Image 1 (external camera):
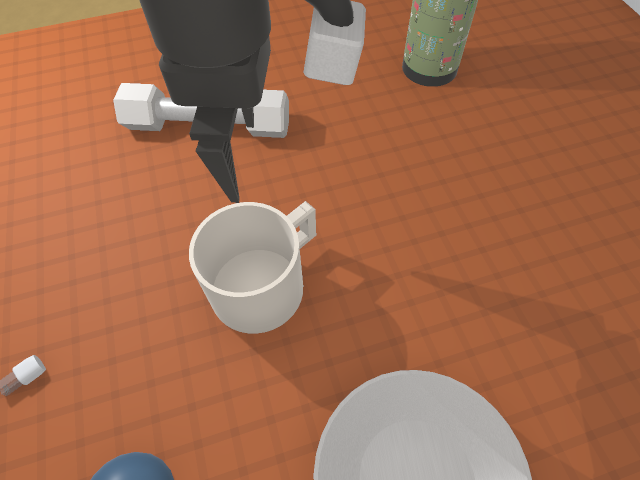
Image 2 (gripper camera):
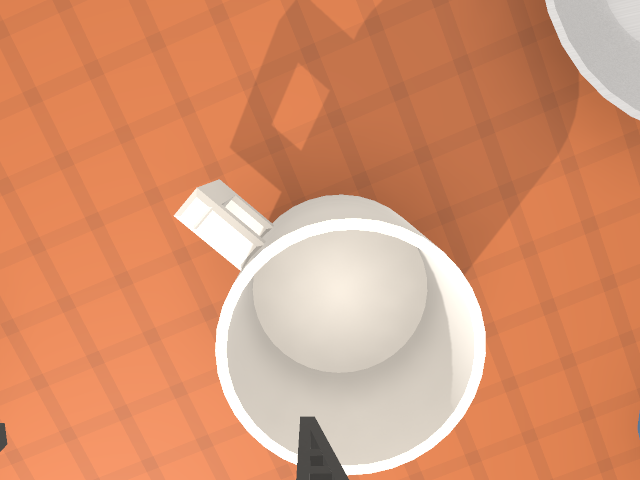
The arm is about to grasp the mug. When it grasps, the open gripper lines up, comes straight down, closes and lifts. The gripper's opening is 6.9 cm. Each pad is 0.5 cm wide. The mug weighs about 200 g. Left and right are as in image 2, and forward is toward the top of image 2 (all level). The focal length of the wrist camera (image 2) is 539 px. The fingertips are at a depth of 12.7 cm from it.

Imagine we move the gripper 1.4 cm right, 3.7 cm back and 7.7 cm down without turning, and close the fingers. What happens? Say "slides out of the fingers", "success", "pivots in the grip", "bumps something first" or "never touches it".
bumps something first

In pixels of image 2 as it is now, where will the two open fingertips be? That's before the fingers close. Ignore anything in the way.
[165, 415] and [343, 411]

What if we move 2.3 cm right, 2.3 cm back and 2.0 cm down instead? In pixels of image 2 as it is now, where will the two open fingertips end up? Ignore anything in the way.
[136, 472] and [384, 467]

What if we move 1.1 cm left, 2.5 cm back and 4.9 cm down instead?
[64, 424] and [272, 419]
